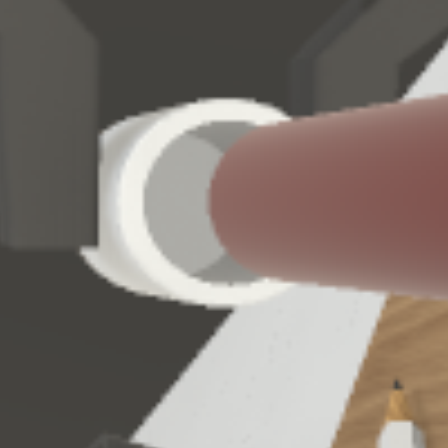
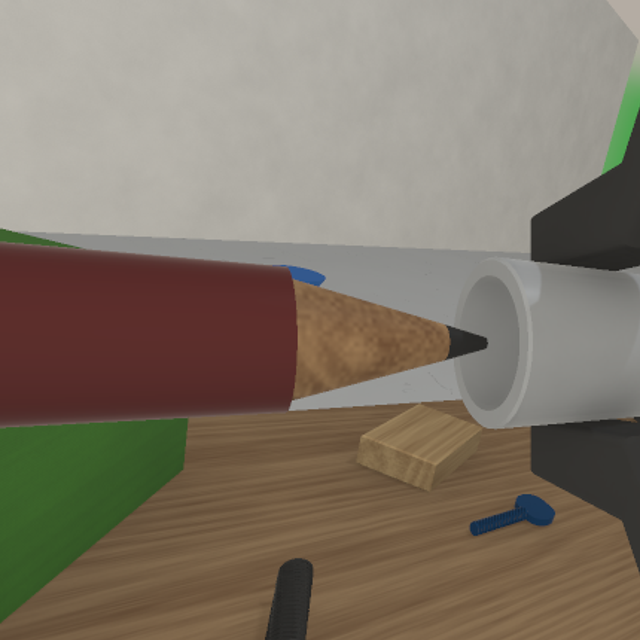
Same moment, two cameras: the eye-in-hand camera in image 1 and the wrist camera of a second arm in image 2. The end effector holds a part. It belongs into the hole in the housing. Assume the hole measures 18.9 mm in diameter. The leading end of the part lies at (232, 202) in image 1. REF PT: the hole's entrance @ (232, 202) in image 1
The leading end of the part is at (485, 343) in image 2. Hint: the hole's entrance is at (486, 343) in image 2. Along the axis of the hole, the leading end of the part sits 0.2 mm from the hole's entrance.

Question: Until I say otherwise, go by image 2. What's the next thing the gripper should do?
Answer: It's lined up and straight, so guide it straight in.
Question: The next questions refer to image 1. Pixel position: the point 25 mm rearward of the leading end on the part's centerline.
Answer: (293, 201)
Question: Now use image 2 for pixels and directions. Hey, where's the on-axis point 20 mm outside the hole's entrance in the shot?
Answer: (331, 340)
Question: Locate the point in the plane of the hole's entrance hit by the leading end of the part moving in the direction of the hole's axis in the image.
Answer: (486, 343)
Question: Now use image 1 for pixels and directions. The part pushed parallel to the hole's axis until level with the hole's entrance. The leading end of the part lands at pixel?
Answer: (232, 202)
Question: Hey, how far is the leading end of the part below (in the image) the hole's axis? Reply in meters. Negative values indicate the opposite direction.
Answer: 0.0000
